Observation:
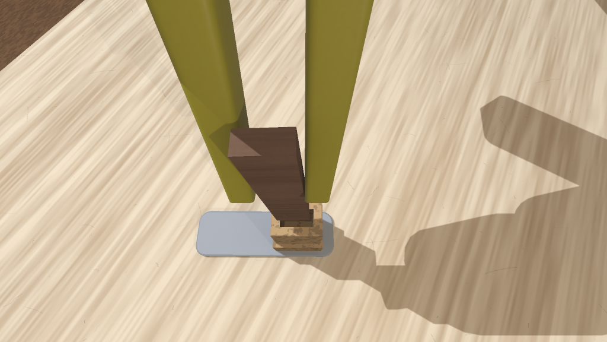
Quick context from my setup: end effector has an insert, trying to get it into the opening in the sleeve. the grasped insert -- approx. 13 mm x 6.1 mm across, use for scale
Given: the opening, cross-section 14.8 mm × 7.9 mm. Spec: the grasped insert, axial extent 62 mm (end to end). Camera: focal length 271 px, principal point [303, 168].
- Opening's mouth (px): [296, 217]
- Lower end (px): [293, 212]
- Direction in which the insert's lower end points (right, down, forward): [0.06, 0.37, 0.93]
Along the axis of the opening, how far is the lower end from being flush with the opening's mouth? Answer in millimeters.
Can't tell exactly from nearly end-on: about 8 to 21 mm. A look from the side would settle it.
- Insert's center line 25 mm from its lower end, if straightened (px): [290, 196]
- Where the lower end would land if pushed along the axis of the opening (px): [294, 217]
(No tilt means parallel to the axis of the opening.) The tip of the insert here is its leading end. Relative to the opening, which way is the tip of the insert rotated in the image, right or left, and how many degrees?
Right, 4 degrees
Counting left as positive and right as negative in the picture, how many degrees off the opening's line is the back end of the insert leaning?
4°
